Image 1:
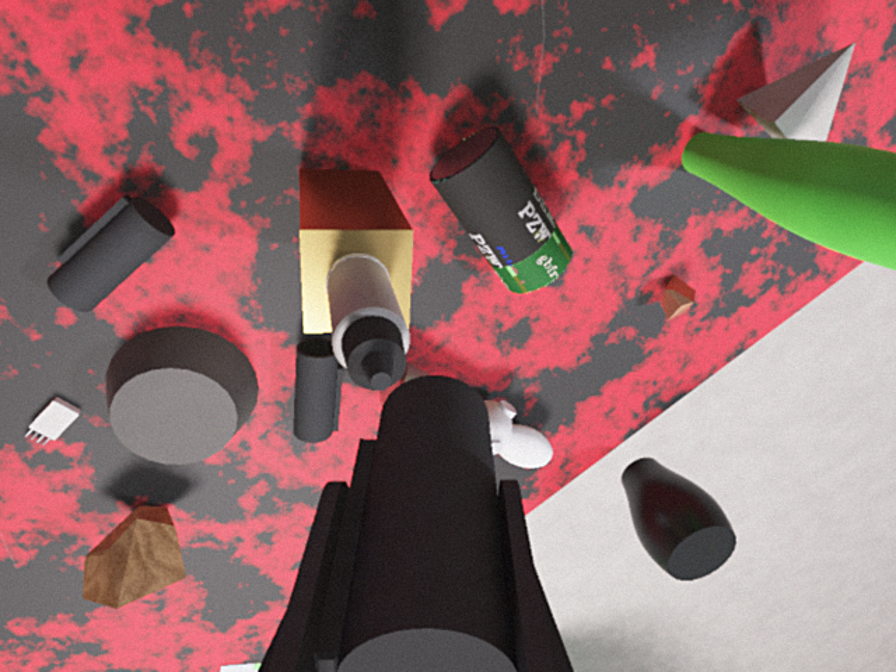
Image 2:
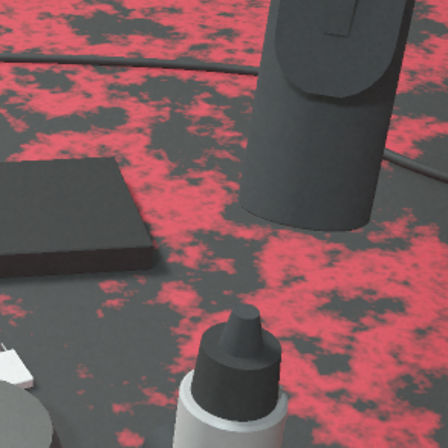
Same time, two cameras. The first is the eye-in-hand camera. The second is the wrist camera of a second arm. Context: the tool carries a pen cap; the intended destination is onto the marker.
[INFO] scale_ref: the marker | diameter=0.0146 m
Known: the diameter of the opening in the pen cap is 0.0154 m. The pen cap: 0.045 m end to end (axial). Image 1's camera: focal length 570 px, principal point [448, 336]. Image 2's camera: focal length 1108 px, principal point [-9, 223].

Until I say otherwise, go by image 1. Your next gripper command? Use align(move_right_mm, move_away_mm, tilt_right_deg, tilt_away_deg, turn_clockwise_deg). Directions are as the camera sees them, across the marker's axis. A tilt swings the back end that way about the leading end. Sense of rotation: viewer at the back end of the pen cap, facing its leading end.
align(-7.7, 4.8, 13, 3, 0)
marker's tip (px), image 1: [381, 381]
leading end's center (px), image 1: [434, 420]
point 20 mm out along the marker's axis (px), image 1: [394, 440]
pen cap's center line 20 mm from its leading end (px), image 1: [432, 505]
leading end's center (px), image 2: [302, 210]
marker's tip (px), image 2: [246, 311]
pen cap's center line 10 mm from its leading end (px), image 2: [314, 143]
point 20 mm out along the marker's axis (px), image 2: [262, 204]
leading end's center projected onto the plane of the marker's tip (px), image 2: [279, 342]
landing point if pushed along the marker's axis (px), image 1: [411, 352]
